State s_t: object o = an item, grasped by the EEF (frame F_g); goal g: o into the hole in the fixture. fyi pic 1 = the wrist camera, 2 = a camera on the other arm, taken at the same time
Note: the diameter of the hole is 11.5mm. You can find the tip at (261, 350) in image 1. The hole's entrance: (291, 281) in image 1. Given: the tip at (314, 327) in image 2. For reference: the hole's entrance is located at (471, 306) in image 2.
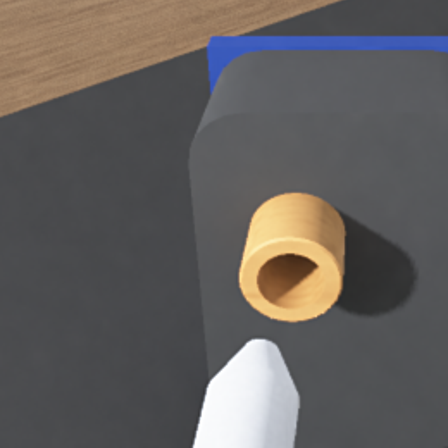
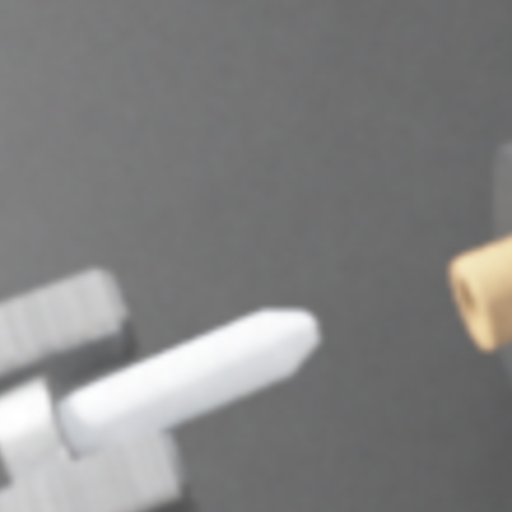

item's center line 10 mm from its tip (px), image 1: (248, 421)
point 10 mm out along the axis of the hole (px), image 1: (285, 323)
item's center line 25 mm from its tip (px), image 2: (178, 386)
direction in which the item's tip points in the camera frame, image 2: [0.92, -0.39, 0.09]
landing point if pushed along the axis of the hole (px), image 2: (469, 266)
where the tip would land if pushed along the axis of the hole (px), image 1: (283, 218)
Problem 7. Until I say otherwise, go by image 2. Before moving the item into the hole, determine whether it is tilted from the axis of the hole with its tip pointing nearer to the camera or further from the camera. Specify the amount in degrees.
9 deg nearer
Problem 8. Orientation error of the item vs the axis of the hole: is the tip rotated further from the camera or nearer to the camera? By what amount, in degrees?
9 deg nearer
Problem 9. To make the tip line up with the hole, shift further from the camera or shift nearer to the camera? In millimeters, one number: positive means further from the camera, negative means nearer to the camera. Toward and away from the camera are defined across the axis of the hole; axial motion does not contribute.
10.7
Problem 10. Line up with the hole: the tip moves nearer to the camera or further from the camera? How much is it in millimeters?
10.7 mm further
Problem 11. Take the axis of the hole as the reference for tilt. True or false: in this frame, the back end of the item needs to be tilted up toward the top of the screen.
True
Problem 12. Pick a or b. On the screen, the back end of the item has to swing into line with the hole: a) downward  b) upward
b
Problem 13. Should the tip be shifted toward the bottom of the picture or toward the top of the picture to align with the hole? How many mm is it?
6.7 mm down
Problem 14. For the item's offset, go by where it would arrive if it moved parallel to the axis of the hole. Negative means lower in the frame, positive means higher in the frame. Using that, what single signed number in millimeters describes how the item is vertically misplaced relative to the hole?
+6.7 mm
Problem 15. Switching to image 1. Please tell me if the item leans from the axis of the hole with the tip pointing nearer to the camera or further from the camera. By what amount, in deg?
9 deg nearer
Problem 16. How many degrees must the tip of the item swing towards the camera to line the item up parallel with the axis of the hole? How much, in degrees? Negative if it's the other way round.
-9
